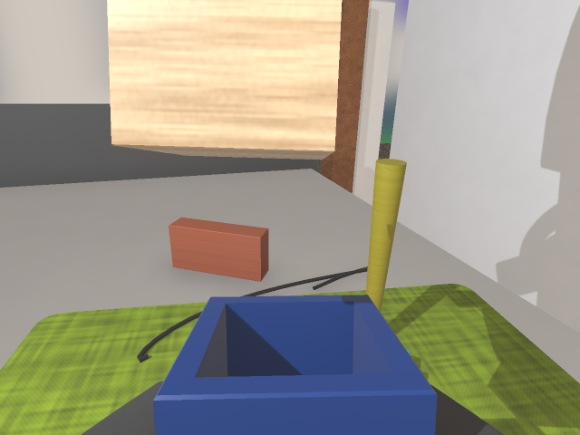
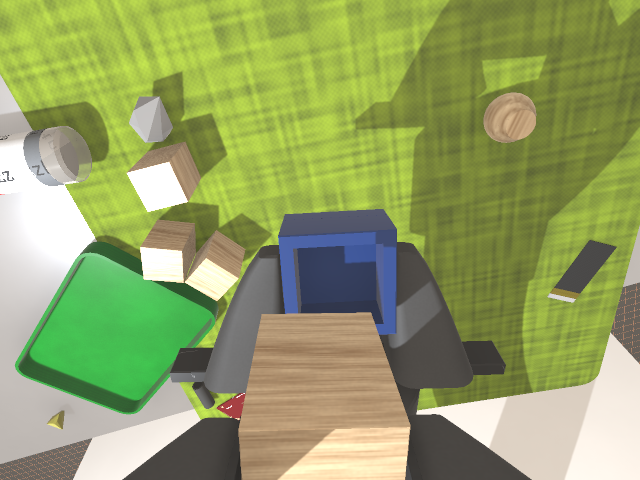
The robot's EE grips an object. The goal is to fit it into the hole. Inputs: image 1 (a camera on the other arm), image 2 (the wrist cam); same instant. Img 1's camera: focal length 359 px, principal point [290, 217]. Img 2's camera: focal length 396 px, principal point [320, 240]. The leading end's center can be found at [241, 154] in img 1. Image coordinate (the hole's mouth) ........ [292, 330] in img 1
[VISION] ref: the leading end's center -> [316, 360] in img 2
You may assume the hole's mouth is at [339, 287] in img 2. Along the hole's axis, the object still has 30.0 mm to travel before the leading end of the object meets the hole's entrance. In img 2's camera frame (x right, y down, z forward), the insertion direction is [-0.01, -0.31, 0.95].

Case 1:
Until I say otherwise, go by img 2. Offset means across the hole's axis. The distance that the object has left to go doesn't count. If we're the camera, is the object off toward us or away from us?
away from us

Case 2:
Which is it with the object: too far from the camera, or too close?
Too far from the camera, 4.9 mm.
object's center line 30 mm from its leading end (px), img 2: [322, 464]
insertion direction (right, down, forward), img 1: [0.01, 0.99, 0.13]

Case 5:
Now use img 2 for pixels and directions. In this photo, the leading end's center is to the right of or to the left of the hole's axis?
left

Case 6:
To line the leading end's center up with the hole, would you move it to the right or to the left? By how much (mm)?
right, 7.5 mm
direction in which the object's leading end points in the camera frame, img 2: [-0.04, -0.30, 0.95]
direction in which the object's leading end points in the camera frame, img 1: [-0.03, 0.99, 0.13]
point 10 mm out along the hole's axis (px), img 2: [341, 302]
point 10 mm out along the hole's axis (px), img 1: [291, 274]
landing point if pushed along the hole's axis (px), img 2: [316, 302]

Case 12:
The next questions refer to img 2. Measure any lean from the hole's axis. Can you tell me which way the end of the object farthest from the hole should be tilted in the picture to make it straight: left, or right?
Left

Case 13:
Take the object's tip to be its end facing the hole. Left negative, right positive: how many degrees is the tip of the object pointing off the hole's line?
-2°
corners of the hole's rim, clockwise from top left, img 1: [225, 303], [354, 301], [394, 373], [194, 377]
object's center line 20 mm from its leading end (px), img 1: [243, 10]

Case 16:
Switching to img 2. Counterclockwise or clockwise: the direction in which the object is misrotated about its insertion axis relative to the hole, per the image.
clockwise
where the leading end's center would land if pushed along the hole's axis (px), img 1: [245, 345]
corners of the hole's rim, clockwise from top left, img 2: [292, 248], [383, 243], [383, 323], [299, 328]

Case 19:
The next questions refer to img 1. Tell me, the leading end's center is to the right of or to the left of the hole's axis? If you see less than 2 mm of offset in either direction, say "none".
left

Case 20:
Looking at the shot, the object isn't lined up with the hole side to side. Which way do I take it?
Right
